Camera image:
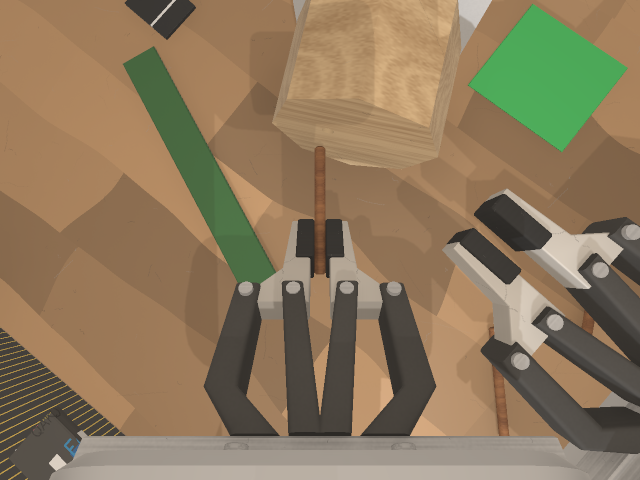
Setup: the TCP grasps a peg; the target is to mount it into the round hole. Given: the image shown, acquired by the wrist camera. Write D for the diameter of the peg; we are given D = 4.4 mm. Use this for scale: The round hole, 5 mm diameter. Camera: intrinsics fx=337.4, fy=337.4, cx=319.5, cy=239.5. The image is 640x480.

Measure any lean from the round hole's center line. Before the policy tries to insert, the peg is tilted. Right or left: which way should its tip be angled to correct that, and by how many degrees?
Right, 13 degrees
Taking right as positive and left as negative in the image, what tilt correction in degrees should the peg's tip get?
13°
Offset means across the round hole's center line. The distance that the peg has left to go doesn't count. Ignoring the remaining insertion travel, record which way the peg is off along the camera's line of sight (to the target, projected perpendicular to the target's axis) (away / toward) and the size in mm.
Away, 3.1 mm
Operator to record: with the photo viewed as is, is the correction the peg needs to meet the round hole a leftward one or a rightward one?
Rightward
